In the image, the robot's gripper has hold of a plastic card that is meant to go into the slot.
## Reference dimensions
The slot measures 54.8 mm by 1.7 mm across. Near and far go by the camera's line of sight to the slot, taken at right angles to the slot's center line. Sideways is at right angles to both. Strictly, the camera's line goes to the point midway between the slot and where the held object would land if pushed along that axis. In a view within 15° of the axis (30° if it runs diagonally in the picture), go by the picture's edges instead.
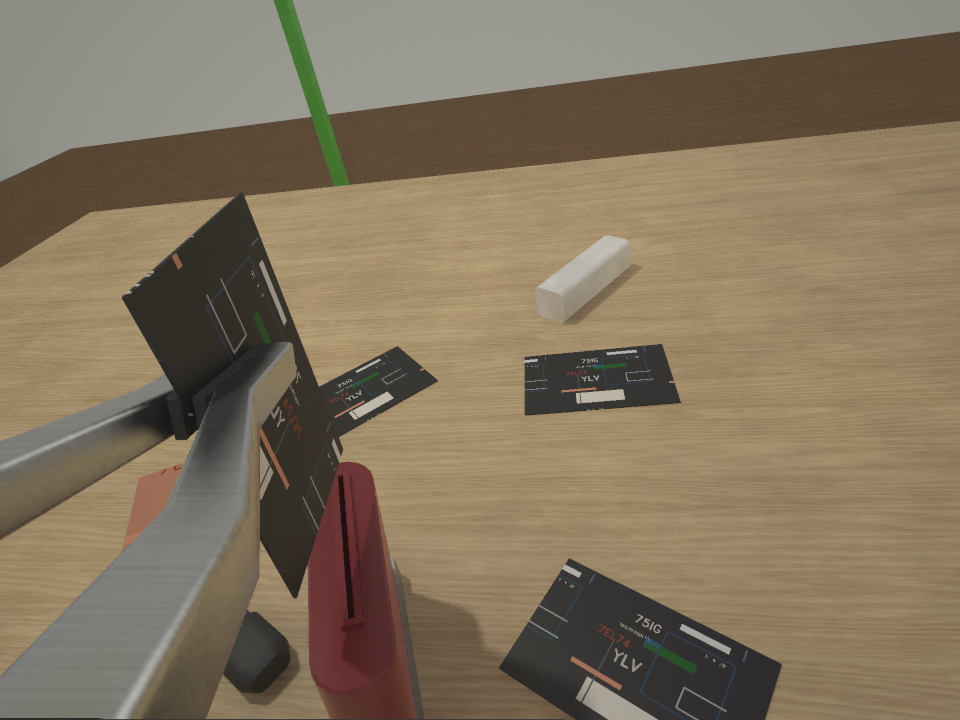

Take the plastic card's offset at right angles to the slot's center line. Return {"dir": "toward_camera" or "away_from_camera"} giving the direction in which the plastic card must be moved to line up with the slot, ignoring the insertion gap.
{"dir": "away_from_camera"}
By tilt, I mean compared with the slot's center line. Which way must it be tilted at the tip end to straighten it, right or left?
left
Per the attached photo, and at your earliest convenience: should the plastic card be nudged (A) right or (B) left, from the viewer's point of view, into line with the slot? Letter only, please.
A
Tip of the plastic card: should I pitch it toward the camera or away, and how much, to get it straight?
Away, 4°
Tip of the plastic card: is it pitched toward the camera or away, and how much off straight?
Toward, 4°
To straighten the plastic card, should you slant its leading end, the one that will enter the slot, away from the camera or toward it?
away
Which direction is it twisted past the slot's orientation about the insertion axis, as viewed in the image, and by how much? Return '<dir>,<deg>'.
clockwise,15
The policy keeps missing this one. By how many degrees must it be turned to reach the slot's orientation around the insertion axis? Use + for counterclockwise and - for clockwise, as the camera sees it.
15°
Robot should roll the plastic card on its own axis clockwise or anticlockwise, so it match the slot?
anticlockwise
